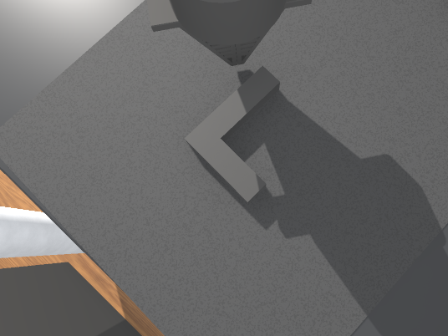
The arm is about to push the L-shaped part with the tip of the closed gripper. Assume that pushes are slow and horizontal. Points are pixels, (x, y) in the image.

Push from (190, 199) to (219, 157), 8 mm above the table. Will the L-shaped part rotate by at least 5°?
No
